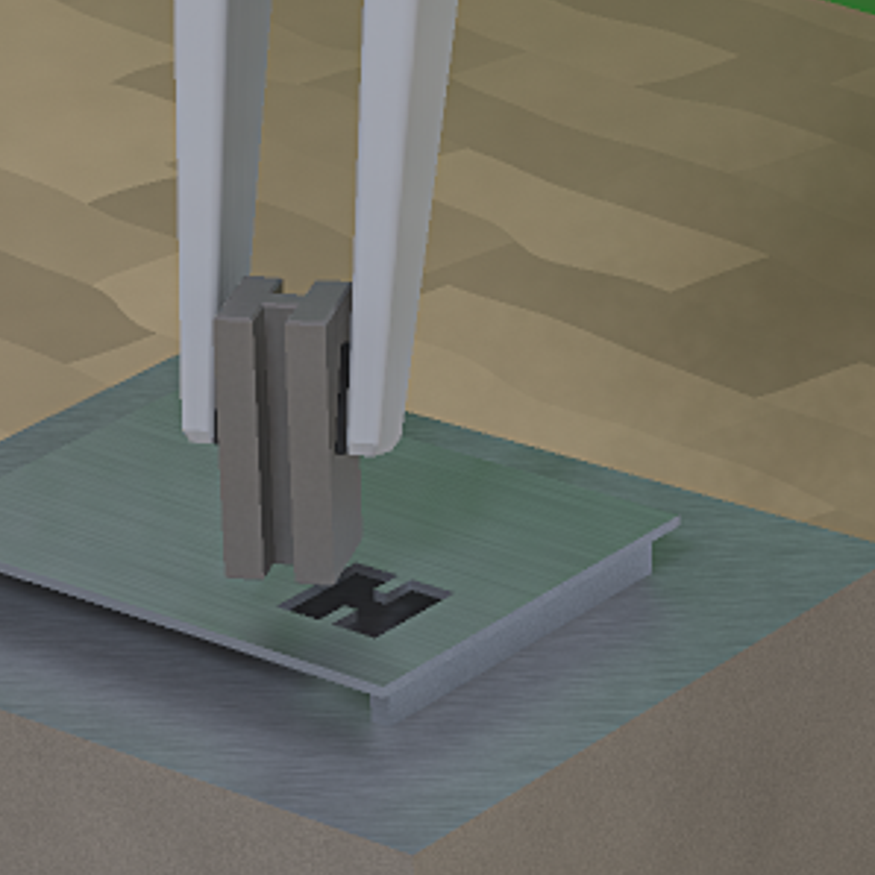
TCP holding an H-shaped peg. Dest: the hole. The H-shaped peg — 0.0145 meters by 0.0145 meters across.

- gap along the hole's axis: 6.7 mm
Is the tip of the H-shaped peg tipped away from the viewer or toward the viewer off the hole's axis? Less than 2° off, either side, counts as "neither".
neither
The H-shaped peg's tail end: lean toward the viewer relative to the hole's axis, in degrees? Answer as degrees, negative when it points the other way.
0
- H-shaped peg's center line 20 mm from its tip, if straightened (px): x=288, y=417
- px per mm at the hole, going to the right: 7.7
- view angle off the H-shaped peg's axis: 65°
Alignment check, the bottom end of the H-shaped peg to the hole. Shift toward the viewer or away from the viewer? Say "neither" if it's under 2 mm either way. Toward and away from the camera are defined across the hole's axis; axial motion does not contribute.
neither
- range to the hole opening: 61.4 cm
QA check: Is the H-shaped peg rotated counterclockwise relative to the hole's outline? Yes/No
Yes
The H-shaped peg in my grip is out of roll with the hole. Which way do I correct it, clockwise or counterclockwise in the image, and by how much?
Clockwise, by 25°.
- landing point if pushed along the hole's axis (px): x=296, y=606
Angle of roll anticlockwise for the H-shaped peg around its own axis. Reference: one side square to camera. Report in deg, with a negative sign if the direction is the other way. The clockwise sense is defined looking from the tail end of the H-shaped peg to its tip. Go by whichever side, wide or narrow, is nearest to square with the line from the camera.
-16
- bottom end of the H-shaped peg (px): x=294, y=559
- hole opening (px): x=365, y=599
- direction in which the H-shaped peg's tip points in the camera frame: [0.06, 0.89, 0.46]
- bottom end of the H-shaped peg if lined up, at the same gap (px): x=363, y=552
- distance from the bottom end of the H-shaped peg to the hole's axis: 9.1 mm
